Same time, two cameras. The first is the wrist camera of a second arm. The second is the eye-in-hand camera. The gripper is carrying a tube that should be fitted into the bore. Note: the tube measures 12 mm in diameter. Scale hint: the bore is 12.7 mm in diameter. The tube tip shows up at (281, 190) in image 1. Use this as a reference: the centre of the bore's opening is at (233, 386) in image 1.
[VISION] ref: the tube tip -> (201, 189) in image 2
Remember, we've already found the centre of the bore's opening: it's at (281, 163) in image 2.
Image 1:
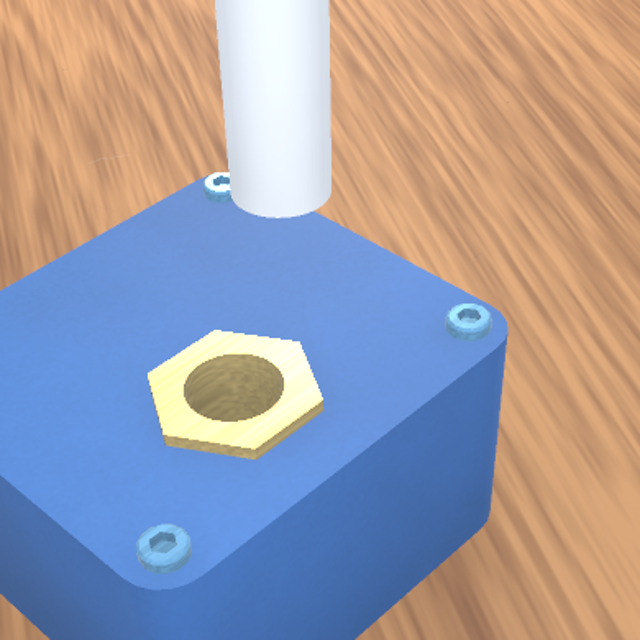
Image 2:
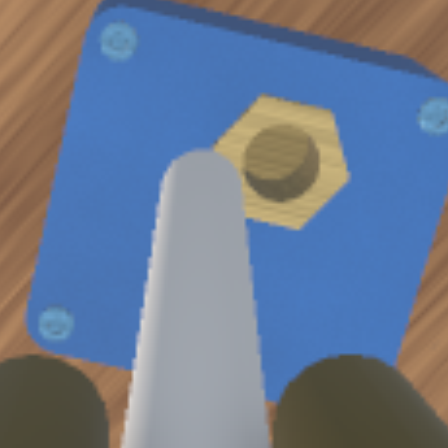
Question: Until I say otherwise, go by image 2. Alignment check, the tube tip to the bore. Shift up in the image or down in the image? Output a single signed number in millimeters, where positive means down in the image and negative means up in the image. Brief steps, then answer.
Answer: Tip at (201, 189), bore at (281, 163)
Gap along the axis ≈ 20.4 mm
Pushed straight in, it lands at (197, 165)
Its miss has a component of 1.6 px down in the image
Scale that way ≈ 6.11 px/mm
Offset = 1.6 / 6.11 = 0.3 mm
=> -0.3
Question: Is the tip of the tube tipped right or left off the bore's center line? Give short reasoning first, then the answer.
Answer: Tip at (201, 189)
50 mm back along its center line: (199, 272)
If it were straight, that would be at (216, 273)
The difference has a component of 17.1 px left
At about 8.47 px/mm, that's 17.1 / 8.47 = 2.0 mm
Its rear end leans asin(2.0 / 50) = 2° that way, so its tip points right
=> right
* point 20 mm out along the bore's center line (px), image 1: (217, 254)
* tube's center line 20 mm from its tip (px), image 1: (273, 24)
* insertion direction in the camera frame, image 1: [0.04, 0.68, 0.74]
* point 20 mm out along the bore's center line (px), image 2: (293, 187)
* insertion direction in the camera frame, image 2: [0.01, -0.33, 0.94]
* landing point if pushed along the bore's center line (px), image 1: (291, 324)
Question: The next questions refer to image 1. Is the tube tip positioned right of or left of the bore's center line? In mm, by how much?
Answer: right, 8.1 mm
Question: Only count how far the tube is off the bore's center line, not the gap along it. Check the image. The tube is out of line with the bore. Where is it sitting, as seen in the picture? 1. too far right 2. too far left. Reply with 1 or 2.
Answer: 1
